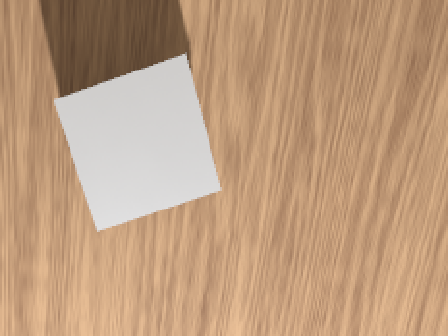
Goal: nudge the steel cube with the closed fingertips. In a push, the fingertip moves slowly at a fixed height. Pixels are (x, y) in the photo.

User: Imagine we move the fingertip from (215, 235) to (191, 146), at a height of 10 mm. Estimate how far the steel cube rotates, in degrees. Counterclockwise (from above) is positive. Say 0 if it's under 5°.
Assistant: 30
